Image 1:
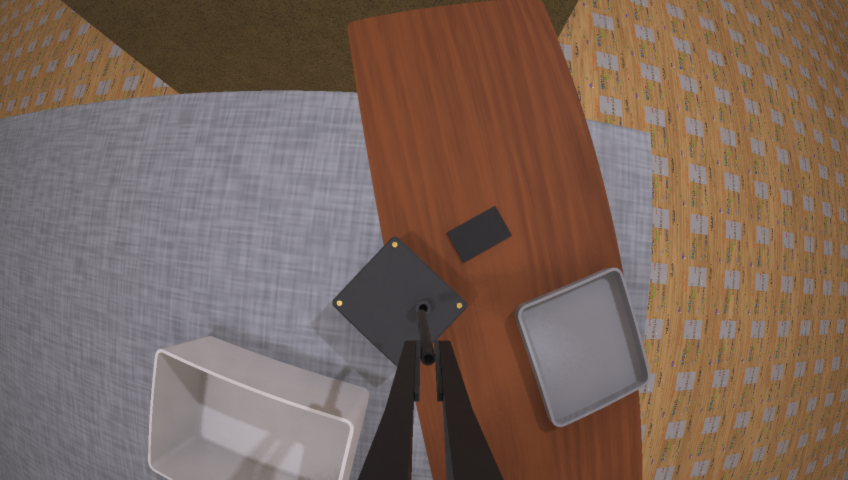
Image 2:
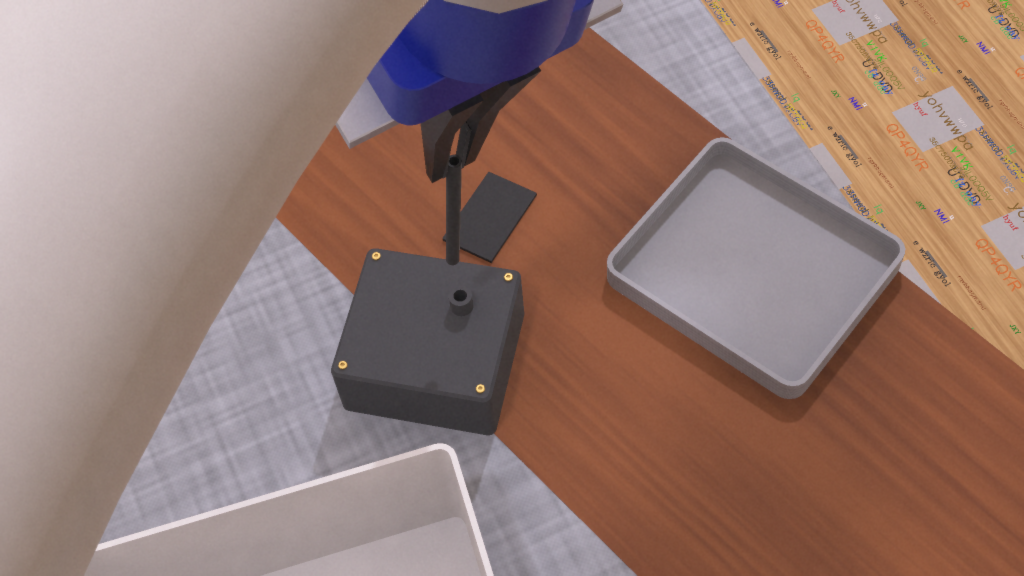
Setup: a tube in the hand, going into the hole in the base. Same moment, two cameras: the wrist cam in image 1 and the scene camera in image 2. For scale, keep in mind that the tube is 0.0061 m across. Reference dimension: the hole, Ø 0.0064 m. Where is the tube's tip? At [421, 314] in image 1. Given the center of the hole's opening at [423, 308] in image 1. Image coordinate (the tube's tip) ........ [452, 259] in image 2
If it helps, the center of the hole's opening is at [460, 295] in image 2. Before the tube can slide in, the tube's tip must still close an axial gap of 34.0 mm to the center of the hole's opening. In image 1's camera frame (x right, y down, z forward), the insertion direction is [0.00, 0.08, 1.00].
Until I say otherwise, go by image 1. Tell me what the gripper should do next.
Swing the tube's rear end 2° left and 7° up in the image, pivoting on its tip. Shift the tube 1 mm right and 1 mm up in the image. Then slide it straight in.
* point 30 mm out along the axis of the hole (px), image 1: [423, 312]
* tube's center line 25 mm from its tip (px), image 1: [422, 324]
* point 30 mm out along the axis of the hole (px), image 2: [454, 261]
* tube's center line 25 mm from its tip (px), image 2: [453, 232]
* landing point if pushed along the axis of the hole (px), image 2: [459, 297]
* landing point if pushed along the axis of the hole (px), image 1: [421, 309]
